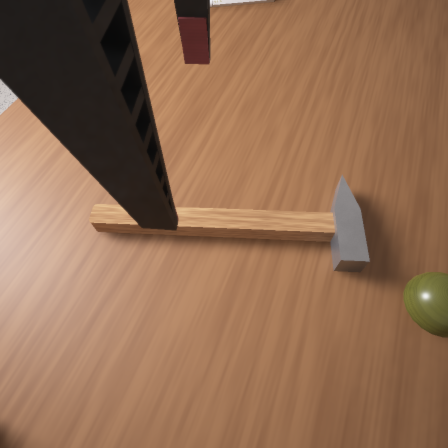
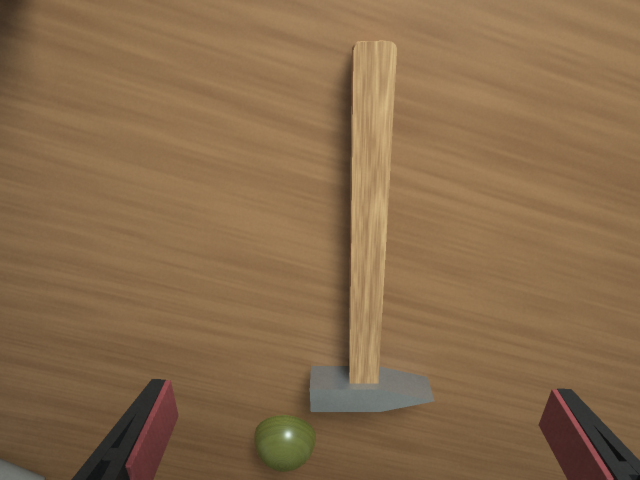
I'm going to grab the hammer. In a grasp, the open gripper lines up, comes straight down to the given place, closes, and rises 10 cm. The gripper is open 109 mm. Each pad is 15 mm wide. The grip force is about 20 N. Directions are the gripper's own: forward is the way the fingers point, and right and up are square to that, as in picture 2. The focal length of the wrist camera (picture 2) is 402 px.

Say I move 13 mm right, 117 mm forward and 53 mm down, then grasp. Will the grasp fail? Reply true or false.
false
